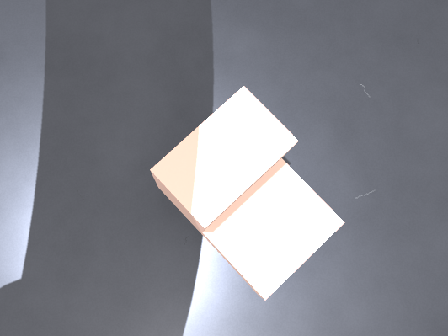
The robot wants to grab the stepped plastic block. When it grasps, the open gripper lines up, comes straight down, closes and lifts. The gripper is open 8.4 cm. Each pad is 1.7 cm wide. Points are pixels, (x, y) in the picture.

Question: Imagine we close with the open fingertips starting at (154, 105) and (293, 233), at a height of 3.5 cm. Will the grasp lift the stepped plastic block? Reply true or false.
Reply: true
